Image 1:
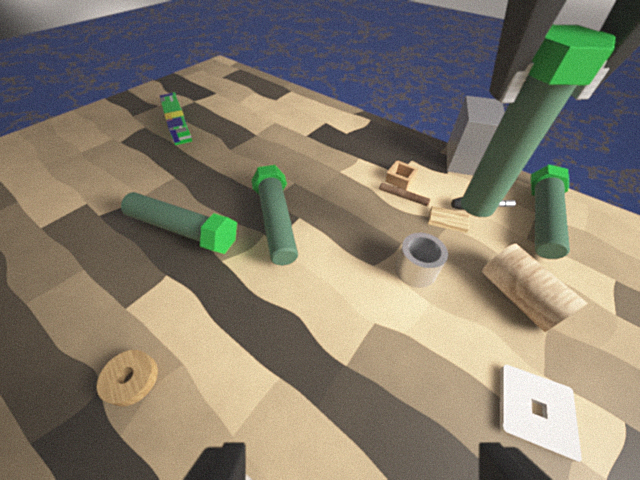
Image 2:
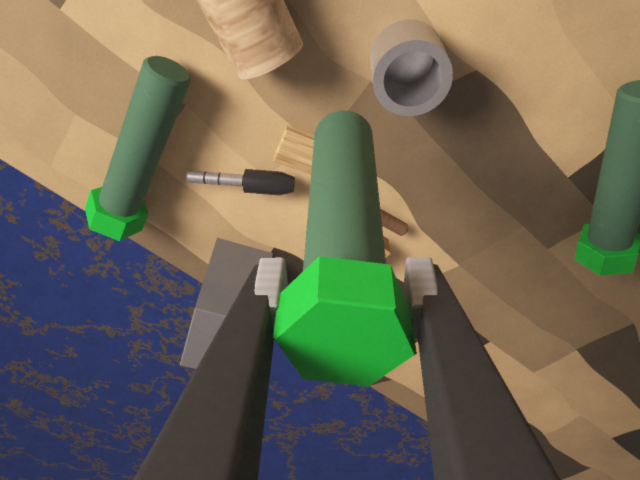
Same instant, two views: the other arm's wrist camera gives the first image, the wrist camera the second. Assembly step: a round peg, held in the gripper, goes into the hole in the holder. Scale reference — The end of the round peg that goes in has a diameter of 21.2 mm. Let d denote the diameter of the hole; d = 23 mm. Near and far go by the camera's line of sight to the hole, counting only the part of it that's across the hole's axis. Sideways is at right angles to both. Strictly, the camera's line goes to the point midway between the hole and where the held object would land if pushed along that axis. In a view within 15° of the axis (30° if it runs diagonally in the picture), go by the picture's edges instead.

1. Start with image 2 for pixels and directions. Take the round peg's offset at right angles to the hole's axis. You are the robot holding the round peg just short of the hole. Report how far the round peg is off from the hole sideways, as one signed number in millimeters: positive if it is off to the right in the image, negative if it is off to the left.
-28.4 mm

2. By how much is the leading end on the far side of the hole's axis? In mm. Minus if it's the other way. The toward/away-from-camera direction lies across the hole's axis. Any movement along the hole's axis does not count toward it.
3.0

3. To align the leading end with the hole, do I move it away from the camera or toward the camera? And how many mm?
3.0 mm toward
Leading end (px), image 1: x=476, y=207
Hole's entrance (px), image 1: x=424, y=249
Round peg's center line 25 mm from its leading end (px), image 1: x=494, y=176
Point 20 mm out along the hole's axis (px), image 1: x=433, y=231
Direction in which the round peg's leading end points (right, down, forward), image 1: [0.00, 0.63, 0.78]
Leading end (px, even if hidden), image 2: x=343, y=135
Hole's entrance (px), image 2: x=412, y=79
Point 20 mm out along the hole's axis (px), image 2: x=417, y=101
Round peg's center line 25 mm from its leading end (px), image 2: x=343, y=172
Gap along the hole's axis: 32.3 mm
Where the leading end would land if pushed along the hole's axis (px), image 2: x=343, y=98
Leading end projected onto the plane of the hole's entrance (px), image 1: x=458, y=238
